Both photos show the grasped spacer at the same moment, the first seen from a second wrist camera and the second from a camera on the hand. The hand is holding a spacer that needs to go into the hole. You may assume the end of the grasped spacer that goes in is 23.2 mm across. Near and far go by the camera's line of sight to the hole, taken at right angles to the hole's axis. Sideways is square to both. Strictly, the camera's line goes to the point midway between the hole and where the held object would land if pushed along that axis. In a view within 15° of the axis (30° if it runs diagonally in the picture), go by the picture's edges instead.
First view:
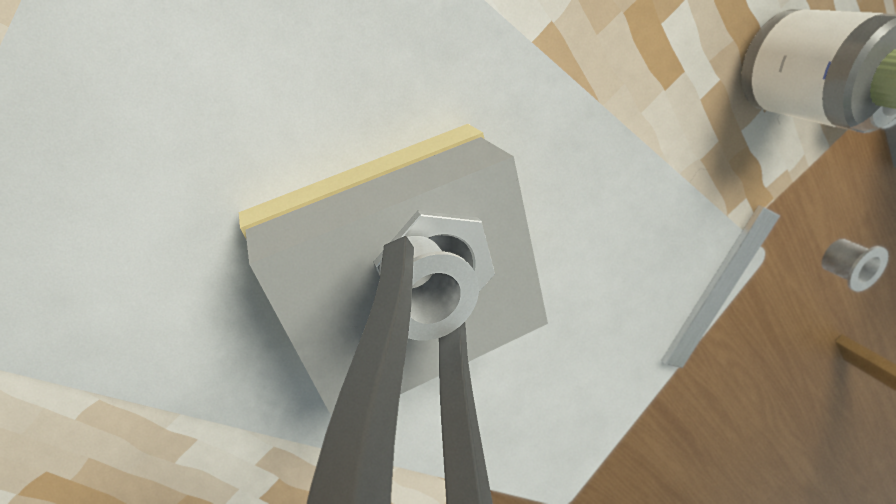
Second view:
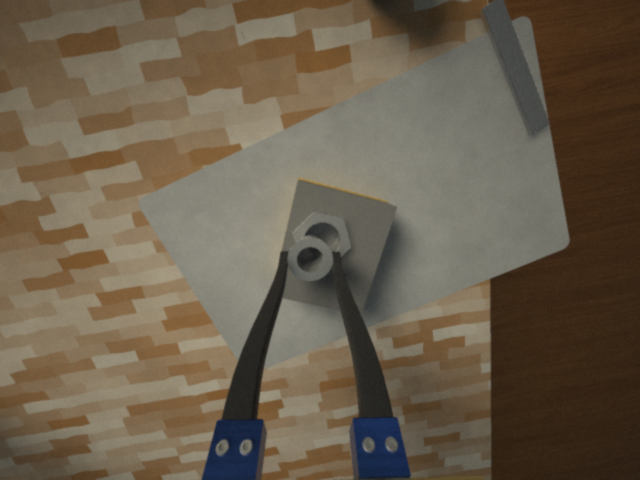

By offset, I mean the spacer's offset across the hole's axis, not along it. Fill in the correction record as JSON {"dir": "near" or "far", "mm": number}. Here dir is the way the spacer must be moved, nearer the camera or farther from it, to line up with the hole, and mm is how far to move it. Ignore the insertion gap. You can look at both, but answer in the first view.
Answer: {"dir": "far", "mm": 10}

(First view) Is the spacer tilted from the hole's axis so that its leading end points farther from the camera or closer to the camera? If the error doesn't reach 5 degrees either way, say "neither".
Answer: neither

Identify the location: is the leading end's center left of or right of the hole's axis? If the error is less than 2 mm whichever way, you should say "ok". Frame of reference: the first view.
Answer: left

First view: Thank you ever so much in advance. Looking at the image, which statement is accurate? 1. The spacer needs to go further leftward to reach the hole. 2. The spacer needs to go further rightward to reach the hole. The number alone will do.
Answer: 2
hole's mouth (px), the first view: [438, 270]
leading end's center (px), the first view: [411, 265]
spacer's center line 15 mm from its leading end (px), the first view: [425, 286]
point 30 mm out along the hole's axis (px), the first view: [471, 312]
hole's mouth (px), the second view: [322, 240]
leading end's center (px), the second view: [310, 249]
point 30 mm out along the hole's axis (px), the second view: [324, 252]
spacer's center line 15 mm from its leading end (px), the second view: [310, 256]
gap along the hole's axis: 0.002 m
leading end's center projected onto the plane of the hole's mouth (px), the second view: [310, 249]
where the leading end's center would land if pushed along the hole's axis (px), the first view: [410, 263]
